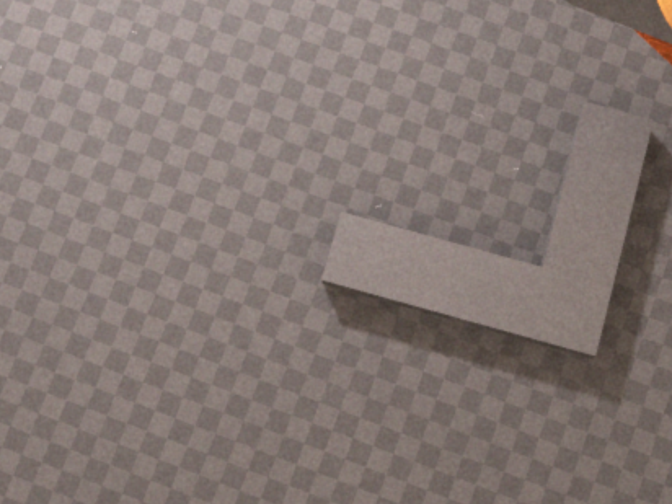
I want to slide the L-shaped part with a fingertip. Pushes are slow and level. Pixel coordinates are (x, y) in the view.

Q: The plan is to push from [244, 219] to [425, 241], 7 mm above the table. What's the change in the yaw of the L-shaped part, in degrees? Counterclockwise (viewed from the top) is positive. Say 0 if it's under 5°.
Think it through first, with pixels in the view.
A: In the view, it goes mostly right.
The center of mass is at [516, 250].
The push's line passes through the center of mass.
Pushing right, through the center of mass, slides it with almost no turn.
Answer: 0
